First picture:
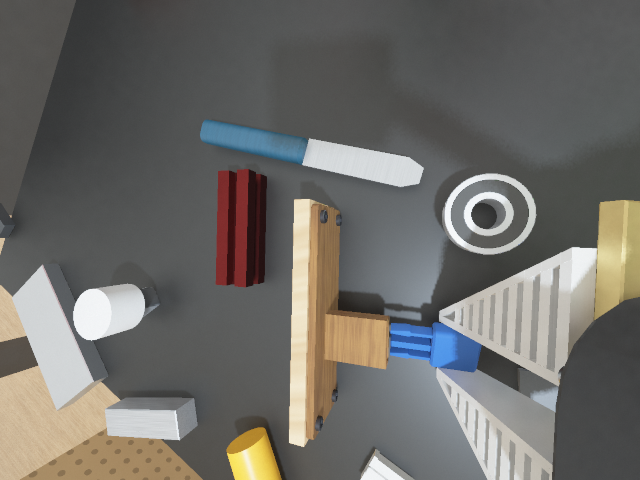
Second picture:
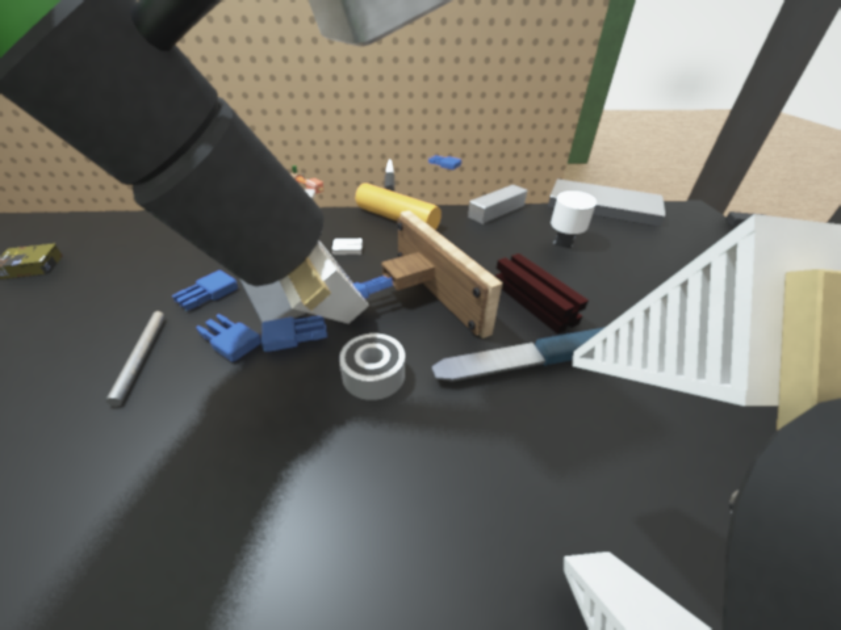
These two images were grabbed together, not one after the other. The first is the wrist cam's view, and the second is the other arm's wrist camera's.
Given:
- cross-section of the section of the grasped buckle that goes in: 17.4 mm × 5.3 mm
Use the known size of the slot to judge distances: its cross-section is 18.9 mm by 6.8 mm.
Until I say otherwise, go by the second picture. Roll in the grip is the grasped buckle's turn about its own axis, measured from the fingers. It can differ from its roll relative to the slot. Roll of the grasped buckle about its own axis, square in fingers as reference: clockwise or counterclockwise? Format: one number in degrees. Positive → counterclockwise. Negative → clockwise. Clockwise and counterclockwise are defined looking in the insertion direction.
27

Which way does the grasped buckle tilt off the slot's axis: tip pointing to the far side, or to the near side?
Near side

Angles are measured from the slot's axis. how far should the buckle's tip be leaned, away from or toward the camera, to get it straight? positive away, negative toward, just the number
+3°

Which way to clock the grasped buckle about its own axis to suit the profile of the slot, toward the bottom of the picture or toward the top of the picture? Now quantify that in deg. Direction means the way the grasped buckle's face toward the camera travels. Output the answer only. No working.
27 degrees down

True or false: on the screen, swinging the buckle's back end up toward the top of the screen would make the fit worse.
False

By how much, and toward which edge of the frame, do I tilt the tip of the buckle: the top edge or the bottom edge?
3° toward the bottom edge

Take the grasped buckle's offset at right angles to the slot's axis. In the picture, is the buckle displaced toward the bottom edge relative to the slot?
Yes

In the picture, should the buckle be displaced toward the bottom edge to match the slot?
No

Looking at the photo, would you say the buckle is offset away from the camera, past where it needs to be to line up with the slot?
Yes
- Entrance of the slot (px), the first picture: (387, 341)
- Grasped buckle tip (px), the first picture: (390, 339)
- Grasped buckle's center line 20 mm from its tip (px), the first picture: (435, 345)
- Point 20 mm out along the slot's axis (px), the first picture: (434, 348)
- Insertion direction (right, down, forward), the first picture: [-0.94, -0.02, 0.33]
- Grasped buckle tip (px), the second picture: (388, 280)
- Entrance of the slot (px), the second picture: (389, 276)
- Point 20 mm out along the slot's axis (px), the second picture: (361, 284)
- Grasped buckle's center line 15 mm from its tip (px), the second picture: (367, 288)
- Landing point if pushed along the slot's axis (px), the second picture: (389, 280)
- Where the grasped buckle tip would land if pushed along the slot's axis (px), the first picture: (388, 338)
